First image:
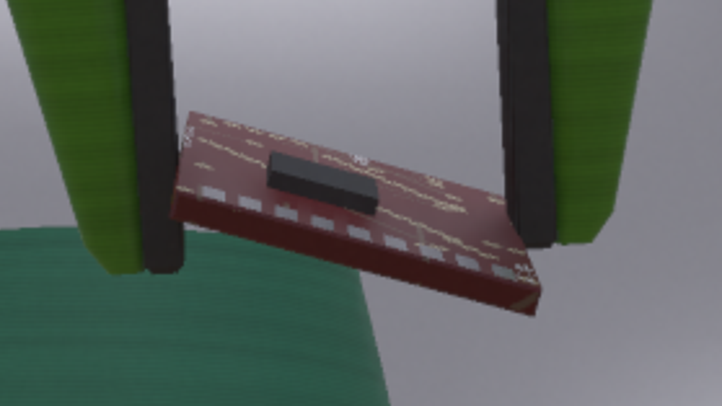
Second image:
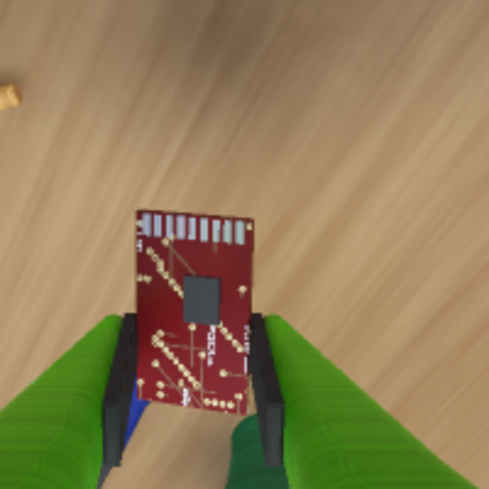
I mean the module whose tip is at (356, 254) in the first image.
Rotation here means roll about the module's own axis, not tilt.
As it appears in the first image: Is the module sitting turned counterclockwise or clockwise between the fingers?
Clockwise
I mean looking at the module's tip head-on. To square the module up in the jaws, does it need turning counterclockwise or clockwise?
Counterclockwise
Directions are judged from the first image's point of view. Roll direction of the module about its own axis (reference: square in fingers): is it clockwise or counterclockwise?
Clockwise
